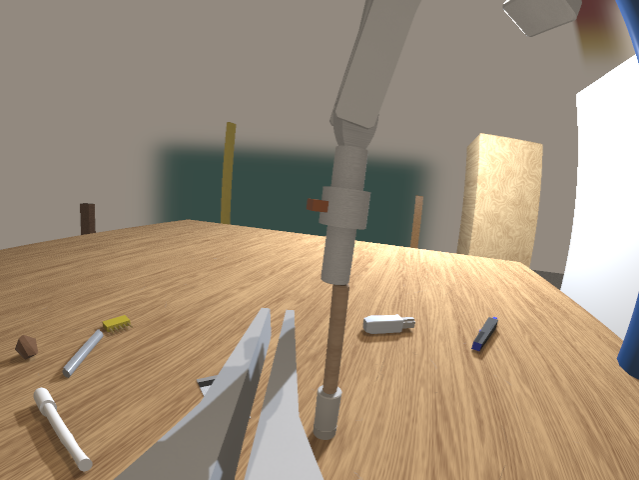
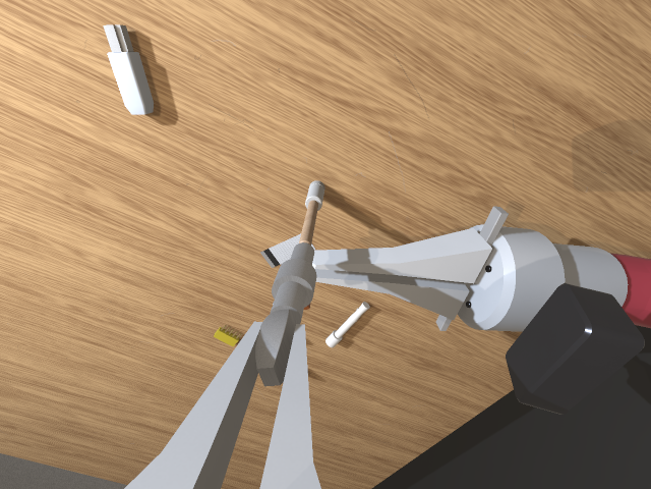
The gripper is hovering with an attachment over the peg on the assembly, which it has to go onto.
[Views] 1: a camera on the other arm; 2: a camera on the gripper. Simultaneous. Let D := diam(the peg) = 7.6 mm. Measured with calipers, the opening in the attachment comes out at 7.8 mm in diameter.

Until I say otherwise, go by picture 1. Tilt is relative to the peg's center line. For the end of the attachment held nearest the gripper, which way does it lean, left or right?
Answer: right

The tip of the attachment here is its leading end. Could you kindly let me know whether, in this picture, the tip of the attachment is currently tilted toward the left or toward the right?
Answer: The tip is tilted toward the left.

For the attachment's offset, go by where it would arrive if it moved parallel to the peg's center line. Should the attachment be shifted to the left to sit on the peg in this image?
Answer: No

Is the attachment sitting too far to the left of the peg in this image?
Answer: Yes

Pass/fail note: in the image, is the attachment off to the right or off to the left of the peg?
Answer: Off to the left

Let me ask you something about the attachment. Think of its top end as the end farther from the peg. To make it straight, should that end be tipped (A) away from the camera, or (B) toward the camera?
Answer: B
